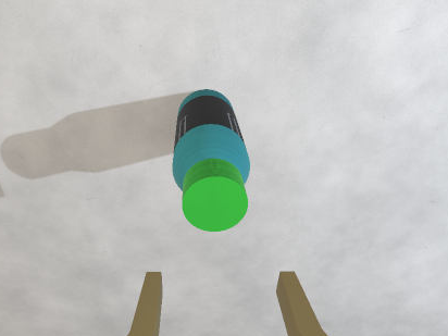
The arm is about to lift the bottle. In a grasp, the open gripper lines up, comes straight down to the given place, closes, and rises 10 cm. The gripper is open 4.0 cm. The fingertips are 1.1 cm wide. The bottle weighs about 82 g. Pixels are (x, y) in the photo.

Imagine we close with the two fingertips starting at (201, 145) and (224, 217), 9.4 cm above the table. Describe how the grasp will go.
It's held firmly, and lifts cleanly.
